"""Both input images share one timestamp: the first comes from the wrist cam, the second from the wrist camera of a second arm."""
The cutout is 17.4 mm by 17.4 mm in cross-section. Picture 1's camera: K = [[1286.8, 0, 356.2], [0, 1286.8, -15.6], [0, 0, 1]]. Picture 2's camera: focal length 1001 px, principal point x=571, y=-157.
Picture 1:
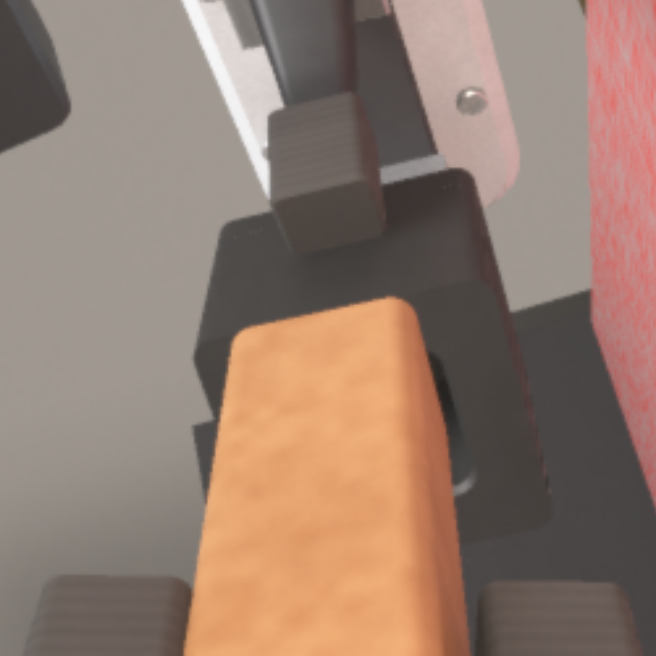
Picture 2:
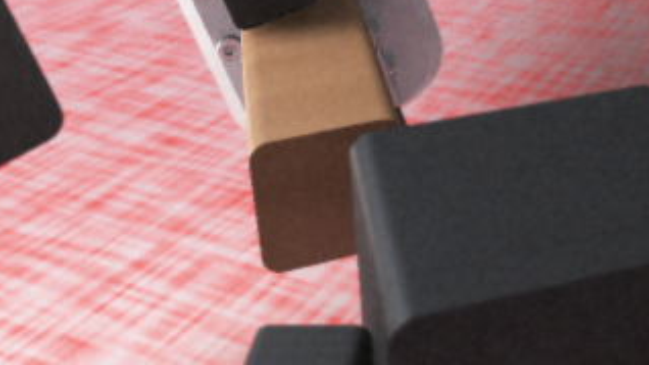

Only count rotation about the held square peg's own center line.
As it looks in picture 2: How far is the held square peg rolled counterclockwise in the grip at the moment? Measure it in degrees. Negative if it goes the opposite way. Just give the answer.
-15
